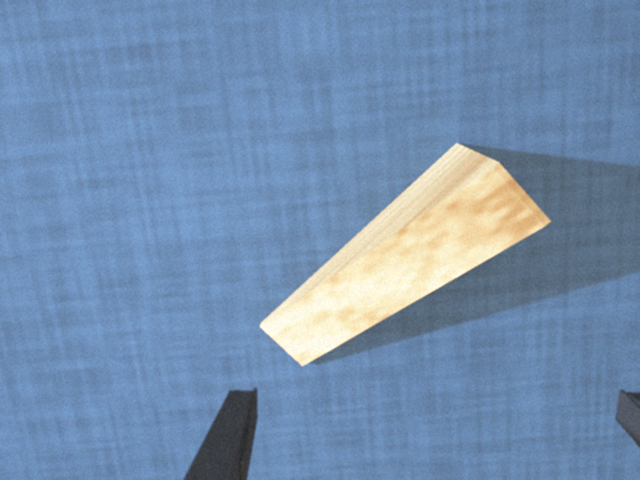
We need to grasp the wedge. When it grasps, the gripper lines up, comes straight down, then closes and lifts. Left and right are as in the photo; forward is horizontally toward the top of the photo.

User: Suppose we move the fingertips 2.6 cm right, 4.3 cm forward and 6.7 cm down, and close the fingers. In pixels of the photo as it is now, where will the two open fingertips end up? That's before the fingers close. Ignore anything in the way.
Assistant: (360, 159) and (612, 162)

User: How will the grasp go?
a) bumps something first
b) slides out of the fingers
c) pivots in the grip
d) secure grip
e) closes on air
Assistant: b

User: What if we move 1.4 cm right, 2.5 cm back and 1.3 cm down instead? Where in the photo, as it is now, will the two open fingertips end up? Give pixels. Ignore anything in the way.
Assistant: (322, 462) and (633, 463)

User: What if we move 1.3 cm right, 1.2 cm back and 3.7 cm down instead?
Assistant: (319, 370) and (592, 372)

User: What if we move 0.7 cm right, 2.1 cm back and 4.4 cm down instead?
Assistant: (298, 386) and (557, 387)

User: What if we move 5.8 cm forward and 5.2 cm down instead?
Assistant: (269, 109) and (550, 112)

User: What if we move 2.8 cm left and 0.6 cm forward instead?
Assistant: (125, 379) and (490, 381)
